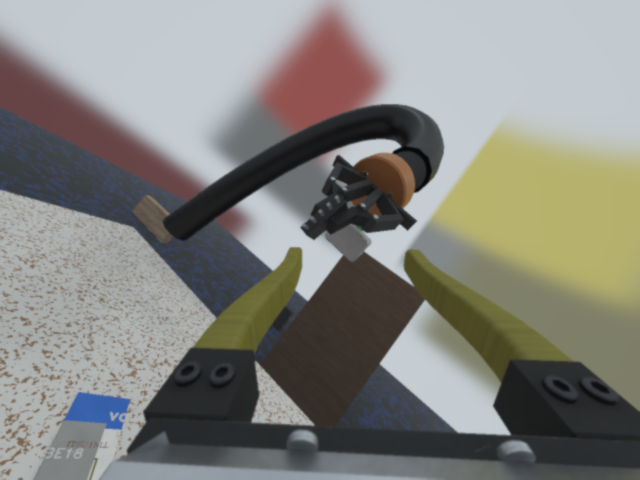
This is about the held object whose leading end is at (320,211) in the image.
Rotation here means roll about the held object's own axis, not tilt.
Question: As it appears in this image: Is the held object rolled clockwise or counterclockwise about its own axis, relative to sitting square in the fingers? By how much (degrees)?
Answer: Clockwise, 6°
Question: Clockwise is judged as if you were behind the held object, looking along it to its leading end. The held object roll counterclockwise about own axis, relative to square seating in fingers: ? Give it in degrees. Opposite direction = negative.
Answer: 6
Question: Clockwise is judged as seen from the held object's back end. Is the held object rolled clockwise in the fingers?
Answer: No
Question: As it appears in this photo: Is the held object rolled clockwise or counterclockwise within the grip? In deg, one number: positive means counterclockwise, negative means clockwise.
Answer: -6
